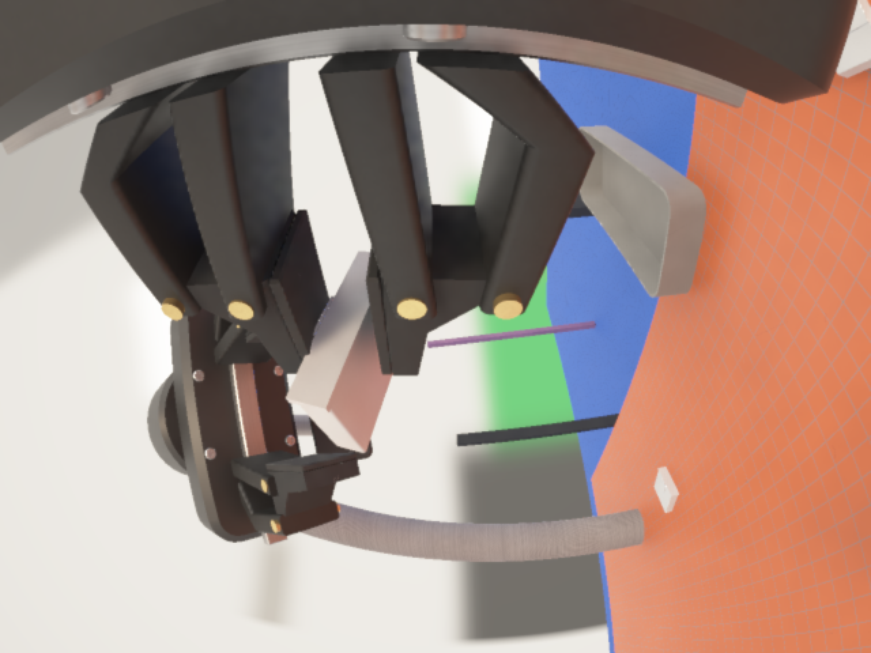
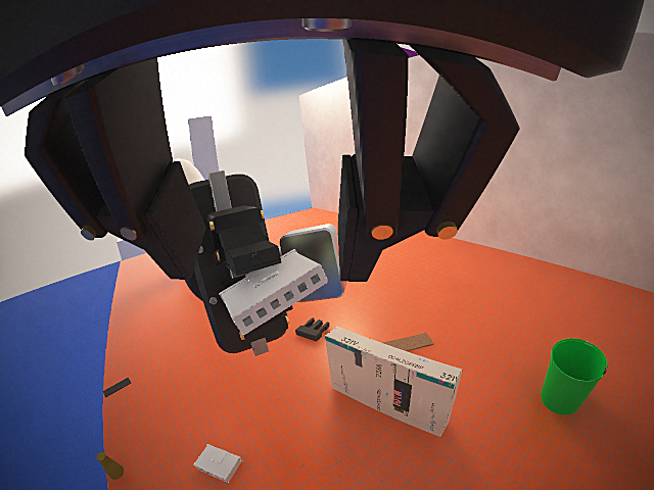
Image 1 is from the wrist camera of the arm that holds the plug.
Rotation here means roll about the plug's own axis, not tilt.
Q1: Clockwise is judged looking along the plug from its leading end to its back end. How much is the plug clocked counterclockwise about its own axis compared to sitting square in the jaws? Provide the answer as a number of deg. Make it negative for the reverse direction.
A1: 15
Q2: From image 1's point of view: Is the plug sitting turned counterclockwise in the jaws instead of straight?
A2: no
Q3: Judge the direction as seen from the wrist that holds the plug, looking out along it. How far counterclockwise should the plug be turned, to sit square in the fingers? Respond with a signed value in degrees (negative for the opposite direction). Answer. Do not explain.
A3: 15
